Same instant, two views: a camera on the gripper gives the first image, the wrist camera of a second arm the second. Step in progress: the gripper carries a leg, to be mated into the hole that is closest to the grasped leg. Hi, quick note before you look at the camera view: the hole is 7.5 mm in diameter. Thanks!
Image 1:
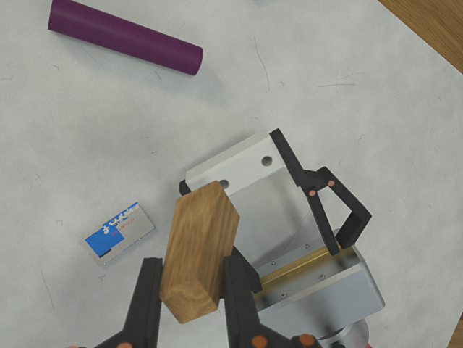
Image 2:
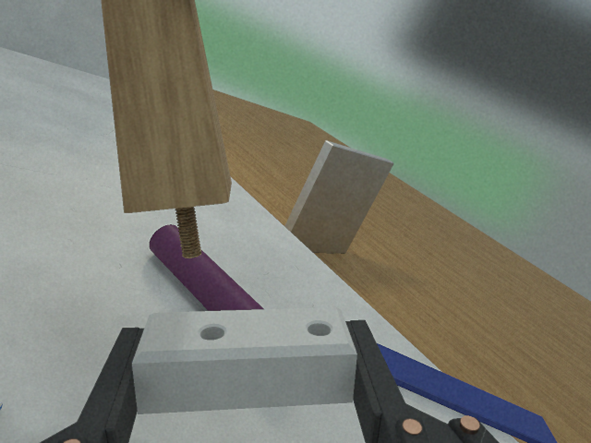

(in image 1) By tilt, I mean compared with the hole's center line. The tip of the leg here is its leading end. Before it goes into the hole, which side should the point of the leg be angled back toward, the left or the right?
It should be angled back toward the left.
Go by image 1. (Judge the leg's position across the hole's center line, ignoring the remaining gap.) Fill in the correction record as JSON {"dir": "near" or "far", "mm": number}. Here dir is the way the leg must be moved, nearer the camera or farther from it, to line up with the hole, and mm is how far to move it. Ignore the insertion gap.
{"dir": "far", "mm": 4.8}
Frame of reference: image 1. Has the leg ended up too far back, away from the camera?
No
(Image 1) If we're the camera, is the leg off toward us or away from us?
toward us
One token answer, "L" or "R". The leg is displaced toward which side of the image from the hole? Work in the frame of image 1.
L
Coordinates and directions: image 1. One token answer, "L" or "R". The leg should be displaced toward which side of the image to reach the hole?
R
